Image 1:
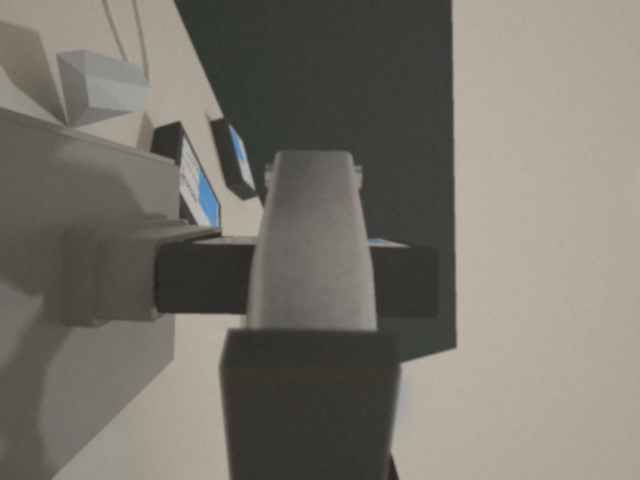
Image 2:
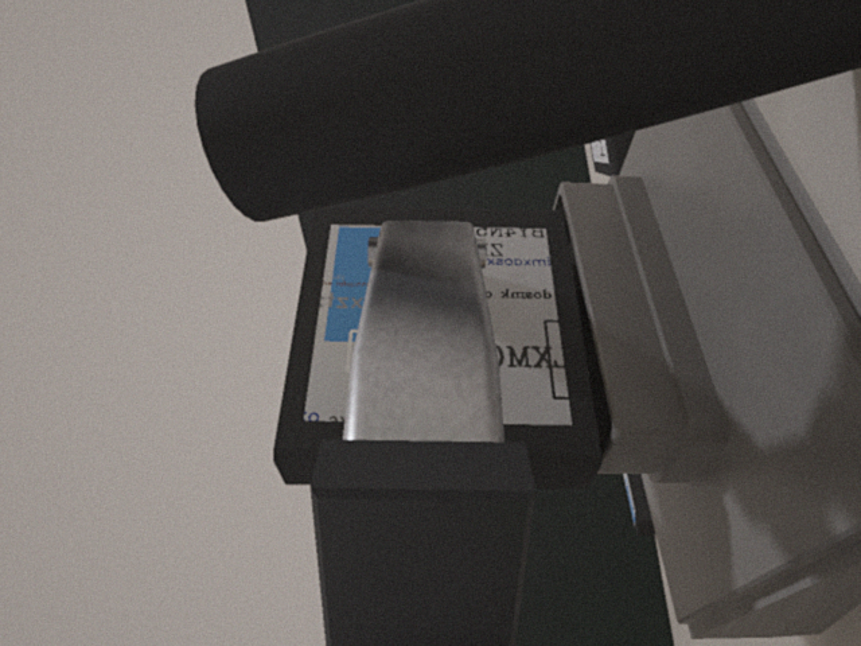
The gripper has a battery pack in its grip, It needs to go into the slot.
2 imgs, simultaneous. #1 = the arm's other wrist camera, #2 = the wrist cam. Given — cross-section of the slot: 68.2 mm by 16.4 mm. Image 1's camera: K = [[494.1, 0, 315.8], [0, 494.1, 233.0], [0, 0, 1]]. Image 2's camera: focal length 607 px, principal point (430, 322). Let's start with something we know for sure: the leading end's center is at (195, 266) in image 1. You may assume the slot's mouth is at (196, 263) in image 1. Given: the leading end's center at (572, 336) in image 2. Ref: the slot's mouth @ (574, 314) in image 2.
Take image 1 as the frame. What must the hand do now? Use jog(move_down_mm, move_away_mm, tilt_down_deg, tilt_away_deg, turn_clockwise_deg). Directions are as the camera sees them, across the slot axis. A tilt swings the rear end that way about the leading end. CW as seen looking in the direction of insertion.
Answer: jog(-0.7, 6.3, 2, -2, -2)
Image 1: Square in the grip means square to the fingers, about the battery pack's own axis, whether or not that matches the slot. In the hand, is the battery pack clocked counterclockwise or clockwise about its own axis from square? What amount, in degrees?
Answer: Clockwise, 27°
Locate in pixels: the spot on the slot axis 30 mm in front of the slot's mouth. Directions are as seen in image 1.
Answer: (295, 269)
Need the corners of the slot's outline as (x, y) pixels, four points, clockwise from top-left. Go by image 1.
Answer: (158, 245), (221, 231), (220, 275), (155, 315)
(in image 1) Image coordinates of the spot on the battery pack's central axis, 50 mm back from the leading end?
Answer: (368, 269)
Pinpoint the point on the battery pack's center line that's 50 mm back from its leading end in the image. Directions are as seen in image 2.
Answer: (354, 332)
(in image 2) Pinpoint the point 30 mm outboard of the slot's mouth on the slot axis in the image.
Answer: (447, 312)
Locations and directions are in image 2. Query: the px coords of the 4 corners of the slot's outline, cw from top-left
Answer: (560, 189), (613, 430), (591, 465), (547, 234)
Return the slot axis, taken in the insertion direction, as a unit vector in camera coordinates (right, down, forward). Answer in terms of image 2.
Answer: [1.00, 0.01, 0.05]
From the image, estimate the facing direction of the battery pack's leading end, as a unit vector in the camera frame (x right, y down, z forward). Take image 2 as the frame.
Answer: [1.00, 0.02, 0.01]
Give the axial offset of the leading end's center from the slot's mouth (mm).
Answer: 1.5 mm
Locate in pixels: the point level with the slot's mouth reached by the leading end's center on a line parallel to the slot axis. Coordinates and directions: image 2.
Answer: (578, 336)
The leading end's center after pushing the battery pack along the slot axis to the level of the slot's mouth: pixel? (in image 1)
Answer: (190, 265)
